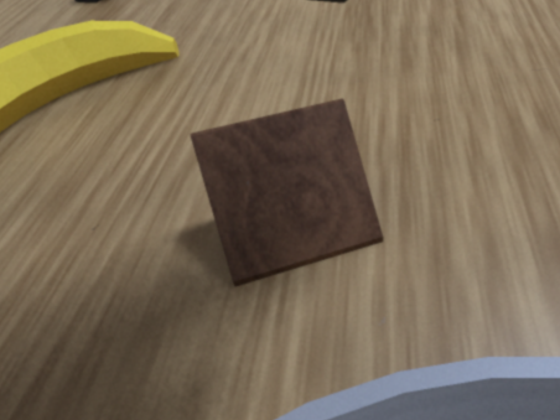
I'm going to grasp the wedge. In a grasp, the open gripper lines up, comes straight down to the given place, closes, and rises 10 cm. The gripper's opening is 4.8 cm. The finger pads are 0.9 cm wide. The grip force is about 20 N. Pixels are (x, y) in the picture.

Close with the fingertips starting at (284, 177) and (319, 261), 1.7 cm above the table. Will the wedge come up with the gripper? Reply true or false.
false
